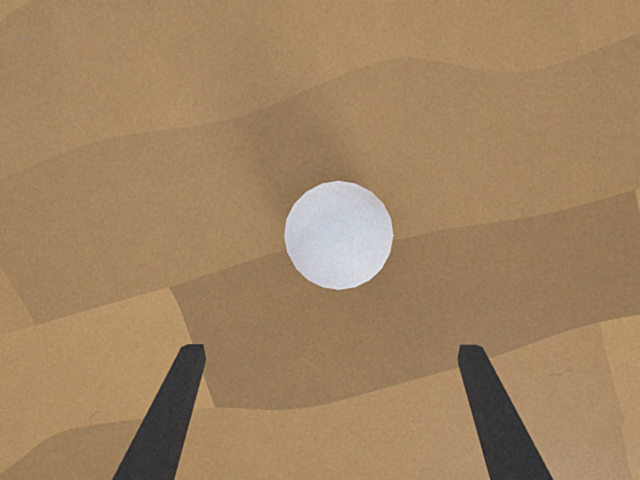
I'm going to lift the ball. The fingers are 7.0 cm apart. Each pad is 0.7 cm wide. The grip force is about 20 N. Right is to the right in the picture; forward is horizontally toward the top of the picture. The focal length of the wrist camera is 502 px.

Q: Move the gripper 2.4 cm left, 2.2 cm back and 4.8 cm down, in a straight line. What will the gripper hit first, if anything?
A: Nothing

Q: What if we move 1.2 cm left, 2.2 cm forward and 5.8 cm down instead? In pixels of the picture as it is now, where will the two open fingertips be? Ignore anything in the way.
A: [208, 230] and [393, 229]

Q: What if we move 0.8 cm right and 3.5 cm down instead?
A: [253, 307] and [457, 307]

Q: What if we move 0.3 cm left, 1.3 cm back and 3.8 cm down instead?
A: [223, 338] and [419, 338]

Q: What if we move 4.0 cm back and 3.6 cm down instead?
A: [234, 410] and [427, 411]

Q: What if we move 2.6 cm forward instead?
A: [199, 261] and [464, 260]

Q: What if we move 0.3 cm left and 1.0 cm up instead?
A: [184, 368] and [458, 369]

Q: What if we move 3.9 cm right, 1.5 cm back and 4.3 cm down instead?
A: [342, 338] and [535, 339]

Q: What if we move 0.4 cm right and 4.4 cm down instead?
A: [246, 296] and [439, 296]
